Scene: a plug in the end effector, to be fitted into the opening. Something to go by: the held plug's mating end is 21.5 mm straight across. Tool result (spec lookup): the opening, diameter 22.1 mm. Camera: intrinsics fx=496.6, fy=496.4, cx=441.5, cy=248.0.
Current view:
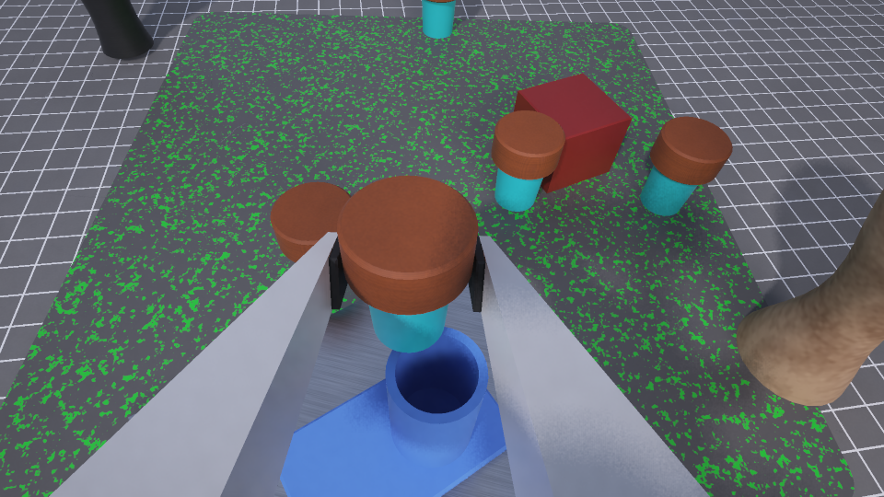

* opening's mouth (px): [437, 372]
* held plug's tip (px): [409, 320]
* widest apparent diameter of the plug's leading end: 71 px
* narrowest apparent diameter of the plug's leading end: 61 px
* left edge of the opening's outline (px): [395, 370]
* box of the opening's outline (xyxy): [395, 334, 478, 413]
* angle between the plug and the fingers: 63.9 degrees
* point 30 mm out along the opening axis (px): [442, 315]
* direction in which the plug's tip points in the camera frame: [-0.05, 0.64, 0.77]
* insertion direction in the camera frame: [-0.05, 0.60, 0.80]
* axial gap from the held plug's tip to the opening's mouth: 2.9 mm
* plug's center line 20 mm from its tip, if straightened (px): [408, 280]
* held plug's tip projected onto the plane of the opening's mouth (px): [409, 325]
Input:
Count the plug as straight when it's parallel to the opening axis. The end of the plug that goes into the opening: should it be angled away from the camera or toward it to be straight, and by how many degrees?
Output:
Away from the camera, 3.0°
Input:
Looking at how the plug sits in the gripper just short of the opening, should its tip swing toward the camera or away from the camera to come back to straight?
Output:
Its tip should swing 3.0° away from the camera.
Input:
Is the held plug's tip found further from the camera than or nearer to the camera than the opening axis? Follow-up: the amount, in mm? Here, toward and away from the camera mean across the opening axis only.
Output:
13.3 mm further
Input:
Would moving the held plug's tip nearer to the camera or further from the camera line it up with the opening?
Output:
nearer
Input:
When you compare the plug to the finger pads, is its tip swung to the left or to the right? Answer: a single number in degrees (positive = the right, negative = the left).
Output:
0.2
